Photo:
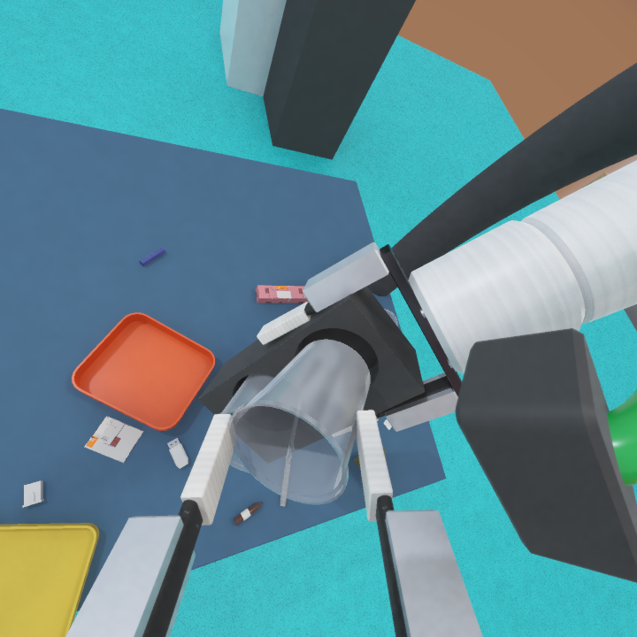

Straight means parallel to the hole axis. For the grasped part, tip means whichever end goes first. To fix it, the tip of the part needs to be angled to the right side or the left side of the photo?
It needs to be angled to the left side.
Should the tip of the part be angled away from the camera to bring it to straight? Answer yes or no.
yes
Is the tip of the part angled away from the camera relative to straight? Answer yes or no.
no
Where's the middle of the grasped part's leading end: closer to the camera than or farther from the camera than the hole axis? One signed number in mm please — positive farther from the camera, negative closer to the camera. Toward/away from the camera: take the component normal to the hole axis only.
-6.8
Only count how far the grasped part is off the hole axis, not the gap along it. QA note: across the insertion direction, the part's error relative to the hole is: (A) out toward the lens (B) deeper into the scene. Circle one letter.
A
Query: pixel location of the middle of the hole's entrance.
(335,365)
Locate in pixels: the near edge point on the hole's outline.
(342,329)
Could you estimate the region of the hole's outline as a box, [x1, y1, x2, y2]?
[294, 328, 378, 398]
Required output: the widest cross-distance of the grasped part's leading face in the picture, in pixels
77 px
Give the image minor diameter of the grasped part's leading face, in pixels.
58 px
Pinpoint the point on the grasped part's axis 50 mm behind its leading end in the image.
(289,446)
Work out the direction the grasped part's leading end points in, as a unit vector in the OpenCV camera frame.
[0.38, -0.42, 0.83]
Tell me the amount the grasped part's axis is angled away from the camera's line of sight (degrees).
41°
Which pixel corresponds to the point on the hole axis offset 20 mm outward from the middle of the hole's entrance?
(331,387)
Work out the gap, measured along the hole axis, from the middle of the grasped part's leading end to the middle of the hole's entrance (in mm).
16.2 mm
